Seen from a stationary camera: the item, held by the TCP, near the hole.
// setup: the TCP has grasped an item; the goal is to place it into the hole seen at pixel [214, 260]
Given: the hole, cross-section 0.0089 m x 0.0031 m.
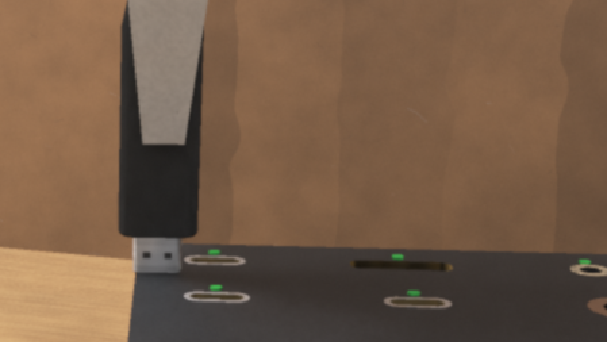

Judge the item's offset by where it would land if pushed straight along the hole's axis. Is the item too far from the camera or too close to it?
Too close to the camera, by 8.3 mm.
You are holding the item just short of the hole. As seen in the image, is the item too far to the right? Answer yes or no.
No
